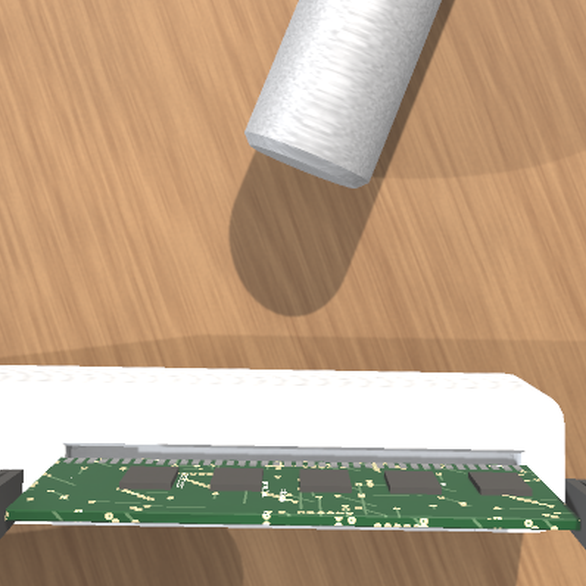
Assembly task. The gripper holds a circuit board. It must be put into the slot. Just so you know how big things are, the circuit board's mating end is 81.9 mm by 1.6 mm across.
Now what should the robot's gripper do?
It's lined up and straight, so slide it straight in.

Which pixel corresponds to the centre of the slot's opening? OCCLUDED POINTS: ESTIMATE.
[293, 459]

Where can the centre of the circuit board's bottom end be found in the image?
[293, 465]

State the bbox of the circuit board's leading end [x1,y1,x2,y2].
[71, 457, 515, 474]

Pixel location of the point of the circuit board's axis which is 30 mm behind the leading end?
[293, 514]

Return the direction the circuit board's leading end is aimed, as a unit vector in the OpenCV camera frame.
[-0.01, 0.10, 1.00]

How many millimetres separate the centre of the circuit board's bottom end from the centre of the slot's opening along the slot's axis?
Hard to tell when looking along the axis: probably 2 to 22 mm. A look from the side would settle it.

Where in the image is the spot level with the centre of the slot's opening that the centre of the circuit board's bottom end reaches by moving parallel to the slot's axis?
[293, 456]

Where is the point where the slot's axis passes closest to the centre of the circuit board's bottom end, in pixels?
[293, 469]
